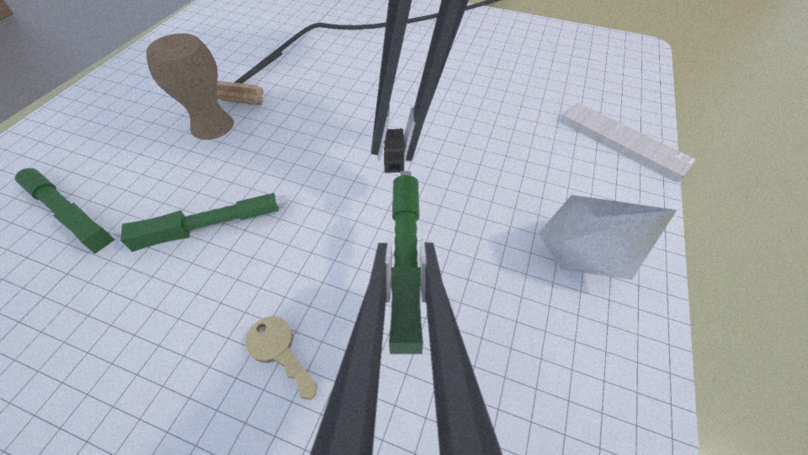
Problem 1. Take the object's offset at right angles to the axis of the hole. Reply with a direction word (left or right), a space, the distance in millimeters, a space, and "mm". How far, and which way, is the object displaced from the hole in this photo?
right 4.8 mm
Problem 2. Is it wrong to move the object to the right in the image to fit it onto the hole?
Yes
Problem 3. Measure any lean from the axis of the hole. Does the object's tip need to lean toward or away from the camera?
It needs to lean away from the camera.
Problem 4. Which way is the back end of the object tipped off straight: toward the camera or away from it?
The back end is tipped away from the camera.
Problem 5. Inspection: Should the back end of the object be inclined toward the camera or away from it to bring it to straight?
The back end should be inclined 2° toward the camera.
